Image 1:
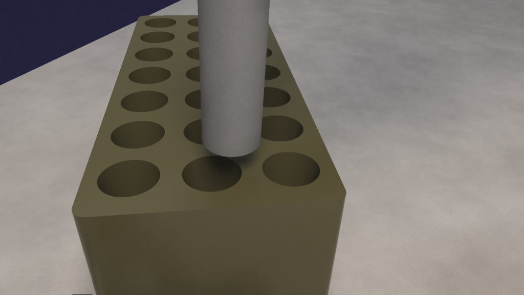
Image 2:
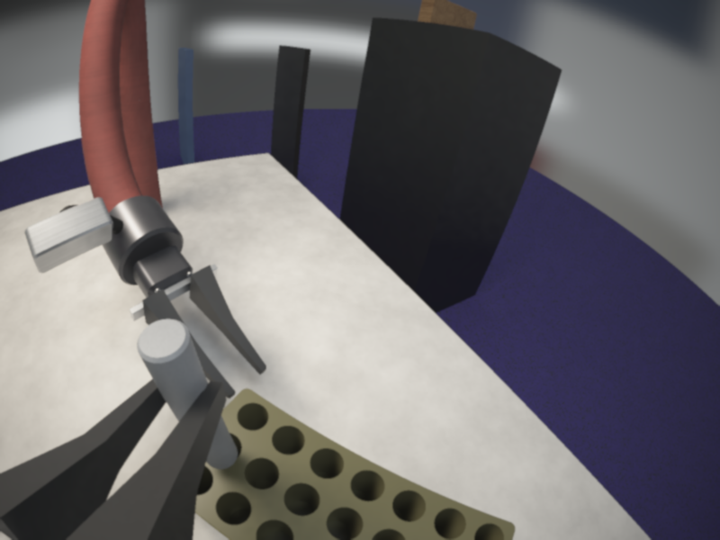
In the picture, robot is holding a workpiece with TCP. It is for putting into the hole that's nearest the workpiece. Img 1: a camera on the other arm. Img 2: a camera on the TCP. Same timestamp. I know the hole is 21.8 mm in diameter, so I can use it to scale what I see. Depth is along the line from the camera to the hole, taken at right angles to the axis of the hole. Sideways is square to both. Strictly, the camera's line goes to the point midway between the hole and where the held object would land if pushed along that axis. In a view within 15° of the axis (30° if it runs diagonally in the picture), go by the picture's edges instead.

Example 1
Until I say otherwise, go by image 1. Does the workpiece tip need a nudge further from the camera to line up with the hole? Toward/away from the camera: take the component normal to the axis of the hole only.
no
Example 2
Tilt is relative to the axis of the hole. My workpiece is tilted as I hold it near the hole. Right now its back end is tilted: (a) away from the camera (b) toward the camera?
b
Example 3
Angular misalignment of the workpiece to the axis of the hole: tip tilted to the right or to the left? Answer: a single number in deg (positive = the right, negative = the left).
-1
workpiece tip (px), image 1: (231, 142)
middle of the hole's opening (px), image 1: (212, 172)
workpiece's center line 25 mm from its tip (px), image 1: (232, 80)
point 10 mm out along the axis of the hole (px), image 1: (211, 150)
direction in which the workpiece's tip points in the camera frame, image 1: [-0.06, 0.81, 0.59]
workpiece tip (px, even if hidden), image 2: (221, 454)
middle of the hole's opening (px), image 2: (225, 447)
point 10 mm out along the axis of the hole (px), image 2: (222, 441)
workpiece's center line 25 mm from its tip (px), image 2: (211, 437)
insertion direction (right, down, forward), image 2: [-0.15, 0.77, 0.62]
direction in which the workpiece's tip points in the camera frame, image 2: [-0.11, 0.78, 0.62]
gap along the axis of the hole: 10 mm
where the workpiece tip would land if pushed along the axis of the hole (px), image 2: (223, 459)
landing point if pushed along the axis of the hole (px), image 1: (231, 164)
